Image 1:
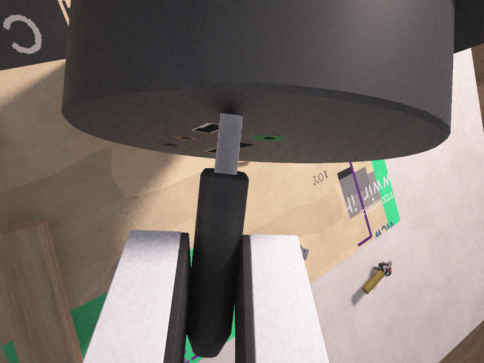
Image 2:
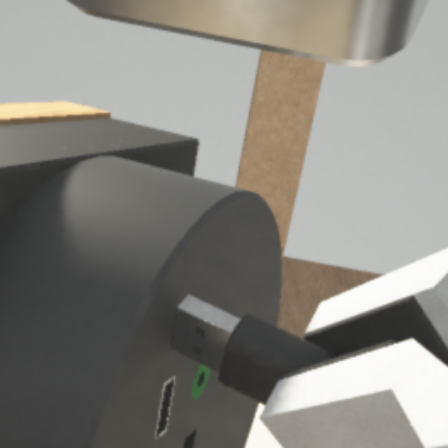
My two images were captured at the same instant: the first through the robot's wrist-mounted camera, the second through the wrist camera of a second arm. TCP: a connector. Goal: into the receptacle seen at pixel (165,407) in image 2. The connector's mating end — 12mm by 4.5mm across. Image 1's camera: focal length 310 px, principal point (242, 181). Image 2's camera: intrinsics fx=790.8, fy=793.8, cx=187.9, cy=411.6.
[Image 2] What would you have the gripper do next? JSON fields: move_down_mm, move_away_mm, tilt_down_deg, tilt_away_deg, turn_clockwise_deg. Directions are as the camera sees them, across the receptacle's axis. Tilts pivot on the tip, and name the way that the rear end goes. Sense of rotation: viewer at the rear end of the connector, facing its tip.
{"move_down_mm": 17.5, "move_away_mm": 11.7, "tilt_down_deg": -8, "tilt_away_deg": -5, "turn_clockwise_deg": 23}
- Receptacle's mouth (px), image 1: (209, 128)
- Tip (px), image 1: (231, 115)
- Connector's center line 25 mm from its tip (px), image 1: (218, 230)
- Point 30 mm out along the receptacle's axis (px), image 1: (201, 237)
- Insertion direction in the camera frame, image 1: [0.06, -1.00, 0.04]
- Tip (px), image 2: (178, 321)
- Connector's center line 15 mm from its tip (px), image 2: (246, 354)
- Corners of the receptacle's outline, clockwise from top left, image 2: (164, 385), (174, 377), (165, 429), (155, 438)
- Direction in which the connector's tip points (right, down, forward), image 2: [-0.87, -0.45, 0.21]
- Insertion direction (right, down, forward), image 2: [-0.90, -0.32, 0.30]
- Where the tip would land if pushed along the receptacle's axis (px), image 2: (173, 320)
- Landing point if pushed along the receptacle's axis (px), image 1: (231, 110)
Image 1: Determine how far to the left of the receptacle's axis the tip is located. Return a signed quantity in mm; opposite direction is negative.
-5
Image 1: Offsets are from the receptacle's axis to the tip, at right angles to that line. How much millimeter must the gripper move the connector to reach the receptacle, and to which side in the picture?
5 mm to the left
